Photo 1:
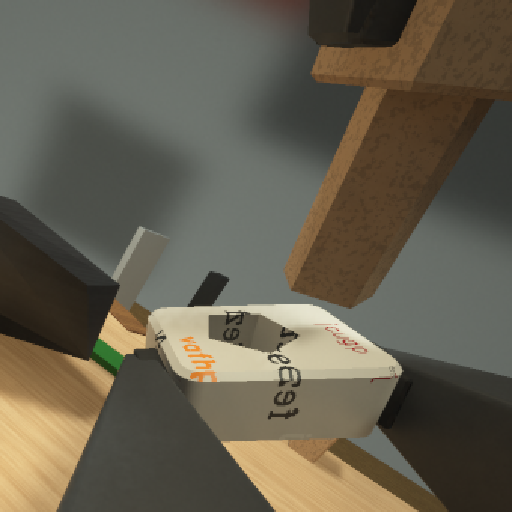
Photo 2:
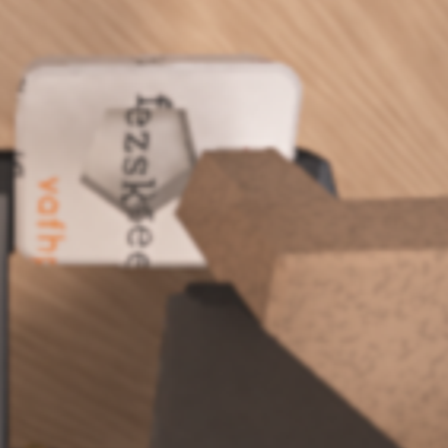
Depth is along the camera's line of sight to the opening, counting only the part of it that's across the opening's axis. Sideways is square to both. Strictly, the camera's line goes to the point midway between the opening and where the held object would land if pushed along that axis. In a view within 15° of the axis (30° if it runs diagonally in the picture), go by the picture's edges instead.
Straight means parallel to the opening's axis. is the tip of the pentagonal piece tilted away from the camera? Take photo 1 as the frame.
yes

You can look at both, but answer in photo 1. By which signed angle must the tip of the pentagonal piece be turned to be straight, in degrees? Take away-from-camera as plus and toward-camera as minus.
-2°

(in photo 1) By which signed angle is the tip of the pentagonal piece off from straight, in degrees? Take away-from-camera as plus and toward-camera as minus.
+2°

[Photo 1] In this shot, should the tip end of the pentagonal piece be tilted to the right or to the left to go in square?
It should be tilted to the right.

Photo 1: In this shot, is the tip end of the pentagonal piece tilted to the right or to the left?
It's tilted to the left.

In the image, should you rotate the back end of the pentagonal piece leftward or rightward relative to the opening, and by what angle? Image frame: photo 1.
Leftward, 8°

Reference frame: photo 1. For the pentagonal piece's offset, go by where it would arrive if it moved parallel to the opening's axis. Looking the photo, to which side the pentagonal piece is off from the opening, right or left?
Right

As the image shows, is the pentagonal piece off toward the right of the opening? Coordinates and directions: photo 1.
Yes

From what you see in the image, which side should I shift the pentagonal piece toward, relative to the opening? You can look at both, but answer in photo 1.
The left
